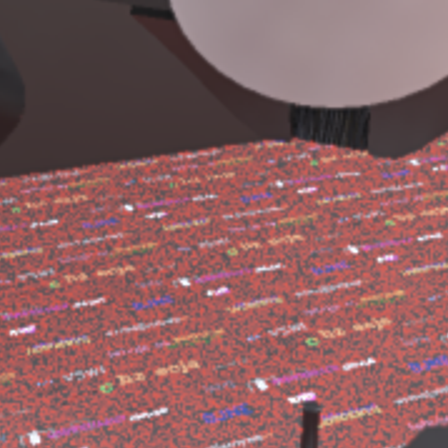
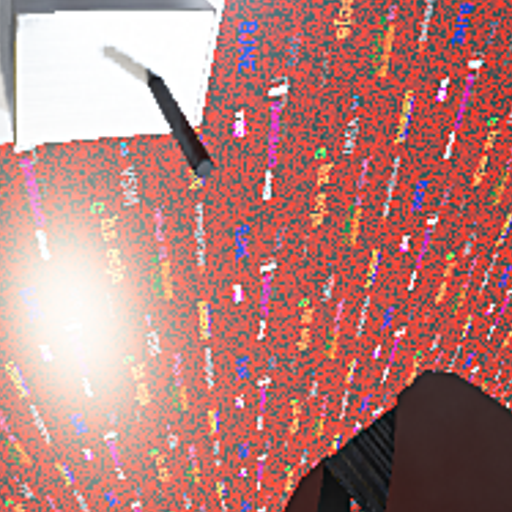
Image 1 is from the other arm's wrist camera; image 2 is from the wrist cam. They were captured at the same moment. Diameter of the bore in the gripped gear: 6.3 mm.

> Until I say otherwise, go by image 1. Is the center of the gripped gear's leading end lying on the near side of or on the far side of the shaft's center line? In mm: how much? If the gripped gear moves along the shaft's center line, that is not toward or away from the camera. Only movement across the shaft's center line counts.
2.0 mm to the far side
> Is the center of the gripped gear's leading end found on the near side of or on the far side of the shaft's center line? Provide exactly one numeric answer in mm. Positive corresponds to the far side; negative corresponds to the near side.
2.0
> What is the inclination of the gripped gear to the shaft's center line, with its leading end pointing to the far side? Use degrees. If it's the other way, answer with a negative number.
-20
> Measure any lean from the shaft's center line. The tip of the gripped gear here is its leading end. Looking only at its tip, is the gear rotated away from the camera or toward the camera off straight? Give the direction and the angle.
Toward the camera, 20°
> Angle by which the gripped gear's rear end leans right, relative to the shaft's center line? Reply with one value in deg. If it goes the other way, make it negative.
8
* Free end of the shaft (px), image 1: (311, 405)
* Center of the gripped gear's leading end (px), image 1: (329, 145)
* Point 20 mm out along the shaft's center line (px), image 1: (315, 348)
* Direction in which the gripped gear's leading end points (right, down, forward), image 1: [-0.17, 0.94, 0.30]
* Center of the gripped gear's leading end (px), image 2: (368, 428)
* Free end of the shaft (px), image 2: (204, 169)
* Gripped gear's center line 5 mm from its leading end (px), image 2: (385, 450)
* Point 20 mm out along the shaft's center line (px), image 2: (233, 218)
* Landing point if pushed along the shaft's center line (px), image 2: (211, 171)
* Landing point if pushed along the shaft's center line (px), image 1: (312, 401)
